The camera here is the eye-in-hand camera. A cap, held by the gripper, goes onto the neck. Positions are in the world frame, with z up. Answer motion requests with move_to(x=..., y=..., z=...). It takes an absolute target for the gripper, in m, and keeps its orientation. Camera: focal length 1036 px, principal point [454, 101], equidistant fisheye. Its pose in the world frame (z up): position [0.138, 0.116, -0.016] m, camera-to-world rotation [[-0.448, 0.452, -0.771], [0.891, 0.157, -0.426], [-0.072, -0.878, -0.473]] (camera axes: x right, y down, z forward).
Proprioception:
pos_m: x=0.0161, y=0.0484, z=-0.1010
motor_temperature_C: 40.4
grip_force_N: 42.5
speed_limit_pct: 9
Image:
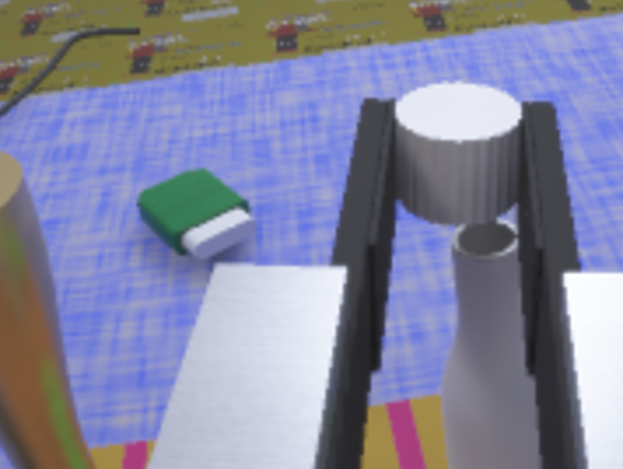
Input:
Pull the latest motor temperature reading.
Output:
40.4 C

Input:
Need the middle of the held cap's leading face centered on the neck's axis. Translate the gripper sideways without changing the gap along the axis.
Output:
move_to(x=0.0144, y=0.0522, z=-0.1010)
